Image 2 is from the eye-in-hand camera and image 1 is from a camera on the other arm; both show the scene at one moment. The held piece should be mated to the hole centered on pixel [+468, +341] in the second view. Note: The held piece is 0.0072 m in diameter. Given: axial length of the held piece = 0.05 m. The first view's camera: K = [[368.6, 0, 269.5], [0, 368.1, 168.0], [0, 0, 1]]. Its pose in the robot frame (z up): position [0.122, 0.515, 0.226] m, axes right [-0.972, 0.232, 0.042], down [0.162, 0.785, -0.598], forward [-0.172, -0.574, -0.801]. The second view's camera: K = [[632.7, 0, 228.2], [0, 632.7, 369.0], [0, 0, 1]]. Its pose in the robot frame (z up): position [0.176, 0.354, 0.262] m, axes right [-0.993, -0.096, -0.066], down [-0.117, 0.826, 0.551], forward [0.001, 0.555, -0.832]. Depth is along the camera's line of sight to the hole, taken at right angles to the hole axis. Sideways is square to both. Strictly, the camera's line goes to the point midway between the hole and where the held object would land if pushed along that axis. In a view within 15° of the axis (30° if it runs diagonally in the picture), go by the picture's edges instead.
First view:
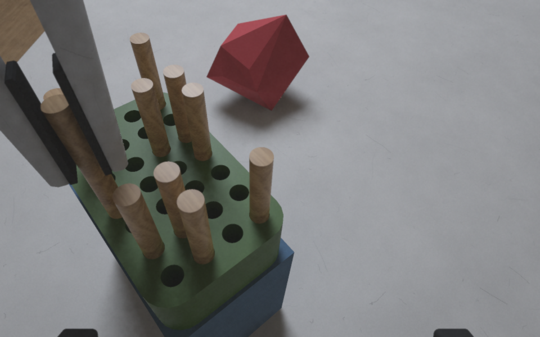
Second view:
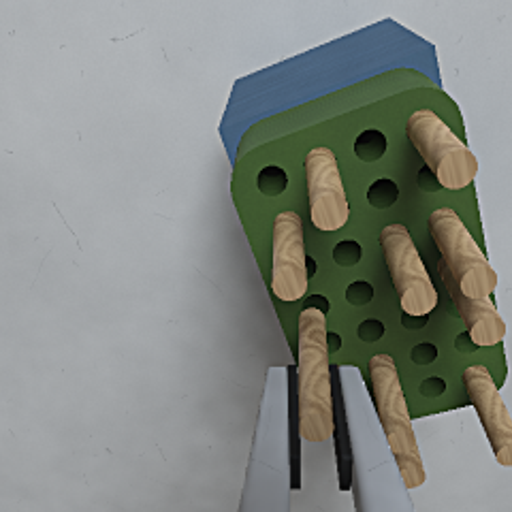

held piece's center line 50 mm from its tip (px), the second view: [315, 426]
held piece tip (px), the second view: [311, 320]
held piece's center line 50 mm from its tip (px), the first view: [56, 104]
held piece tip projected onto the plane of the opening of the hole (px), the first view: [119, 210]
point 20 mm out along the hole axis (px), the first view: [237, 160]
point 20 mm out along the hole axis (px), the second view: [488, 383]
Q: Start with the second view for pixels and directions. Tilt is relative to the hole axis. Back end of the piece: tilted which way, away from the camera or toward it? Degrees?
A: Toward the camera, 3.1°
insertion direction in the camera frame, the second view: [0.07, -0.55, 0.83]
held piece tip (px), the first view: [118, 210]
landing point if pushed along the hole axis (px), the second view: [311, 319]
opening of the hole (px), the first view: [239, 192]
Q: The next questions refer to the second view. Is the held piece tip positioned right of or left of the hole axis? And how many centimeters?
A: left, 3.84 cm
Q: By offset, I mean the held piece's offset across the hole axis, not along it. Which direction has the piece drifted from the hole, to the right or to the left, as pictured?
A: It has drifted to the left.
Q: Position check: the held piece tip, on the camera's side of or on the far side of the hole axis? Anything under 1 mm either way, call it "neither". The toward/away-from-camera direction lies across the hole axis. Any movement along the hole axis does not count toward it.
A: camera's side
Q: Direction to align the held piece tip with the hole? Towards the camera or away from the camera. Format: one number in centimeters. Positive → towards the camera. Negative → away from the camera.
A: -2.10
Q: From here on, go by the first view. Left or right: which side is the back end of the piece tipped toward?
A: Left
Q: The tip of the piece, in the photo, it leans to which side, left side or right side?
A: right
